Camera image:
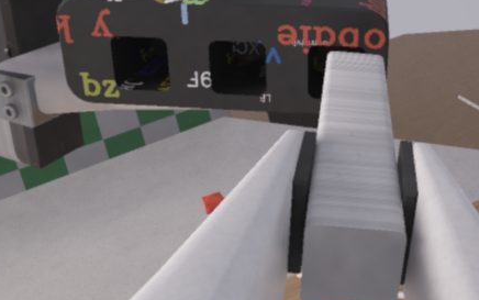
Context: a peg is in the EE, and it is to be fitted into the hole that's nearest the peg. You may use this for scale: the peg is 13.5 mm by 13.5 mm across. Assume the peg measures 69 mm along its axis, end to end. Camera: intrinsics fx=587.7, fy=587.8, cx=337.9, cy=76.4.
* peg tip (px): [353, 79]
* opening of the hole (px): [336, 73]
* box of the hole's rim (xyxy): [307, 44, 366, 101]
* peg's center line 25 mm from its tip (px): [353, 124]
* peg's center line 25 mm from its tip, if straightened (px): [349, 124]
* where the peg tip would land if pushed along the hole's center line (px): [355, 62]
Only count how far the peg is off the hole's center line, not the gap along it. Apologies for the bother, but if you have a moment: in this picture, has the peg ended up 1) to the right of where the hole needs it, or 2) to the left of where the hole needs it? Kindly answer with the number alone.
1
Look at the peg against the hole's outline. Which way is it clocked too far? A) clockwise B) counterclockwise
A
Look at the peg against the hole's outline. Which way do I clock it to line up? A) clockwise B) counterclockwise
B
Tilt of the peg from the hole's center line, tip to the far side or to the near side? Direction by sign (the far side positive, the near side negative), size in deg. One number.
0
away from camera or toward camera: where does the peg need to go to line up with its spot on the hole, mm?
away from camera, 4 mm
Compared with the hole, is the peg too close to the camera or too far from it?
Too close
